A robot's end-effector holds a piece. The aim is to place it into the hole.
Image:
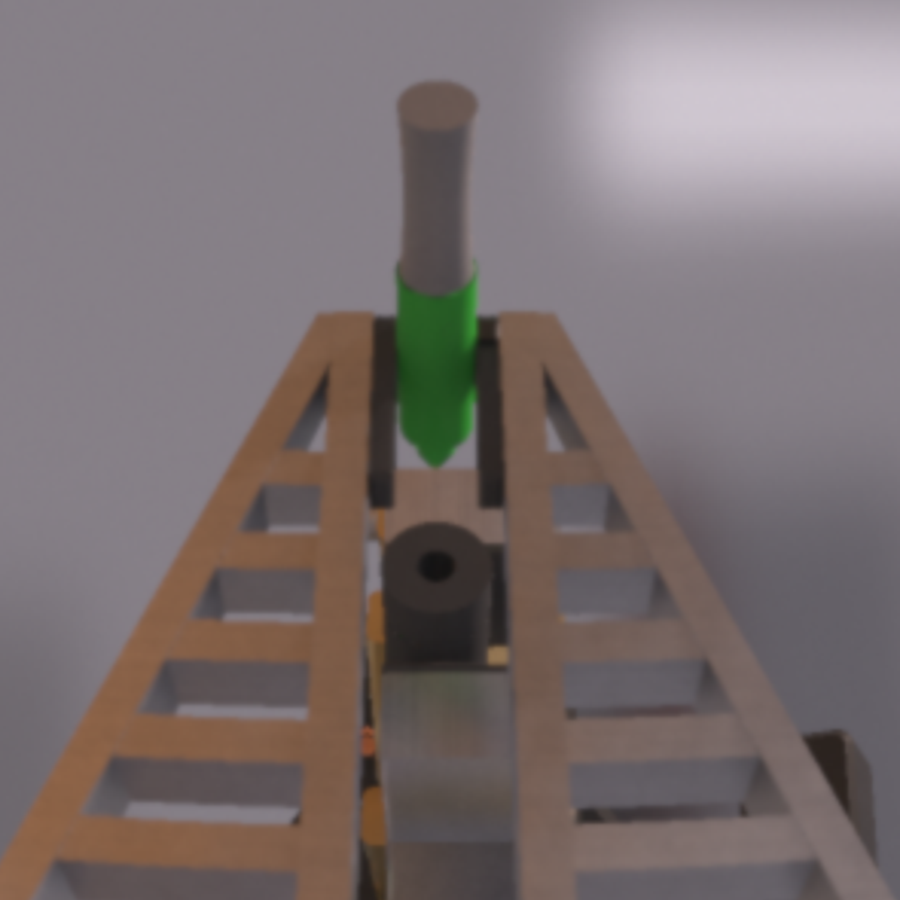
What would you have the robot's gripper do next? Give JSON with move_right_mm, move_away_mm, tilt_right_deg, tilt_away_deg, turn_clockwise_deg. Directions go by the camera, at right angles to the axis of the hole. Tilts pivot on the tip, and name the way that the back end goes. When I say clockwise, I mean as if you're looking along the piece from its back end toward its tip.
{"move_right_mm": 0.1, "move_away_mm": -0.1, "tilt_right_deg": 0, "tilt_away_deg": 0, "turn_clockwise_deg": 0}

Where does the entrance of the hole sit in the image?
[436, 566]

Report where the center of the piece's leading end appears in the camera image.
[435, 460]

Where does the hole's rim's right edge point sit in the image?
[456, 566]

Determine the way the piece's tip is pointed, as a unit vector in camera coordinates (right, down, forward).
[0.00, 0.76, 0.65]

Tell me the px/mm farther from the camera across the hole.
8.4

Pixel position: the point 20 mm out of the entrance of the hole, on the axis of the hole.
[436, 435]

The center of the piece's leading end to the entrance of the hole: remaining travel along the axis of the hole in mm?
16.4 mm

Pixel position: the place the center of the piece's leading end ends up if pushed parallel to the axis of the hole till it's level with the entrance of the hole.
[435, 565]
